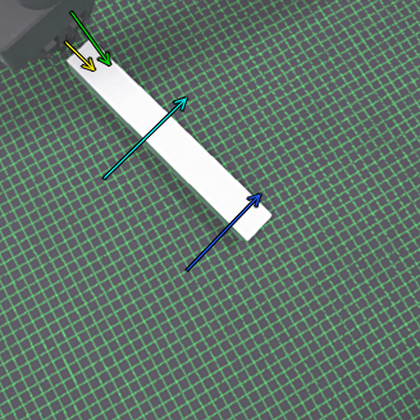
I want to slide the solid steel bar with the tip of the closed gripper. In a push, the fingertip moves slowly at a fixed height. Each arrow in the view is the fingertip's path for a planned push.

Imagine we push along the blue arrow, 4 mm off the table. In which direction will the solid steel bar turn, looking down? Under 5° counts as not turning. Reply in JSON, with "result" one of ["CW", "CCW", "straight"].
{"result": "CCW"}
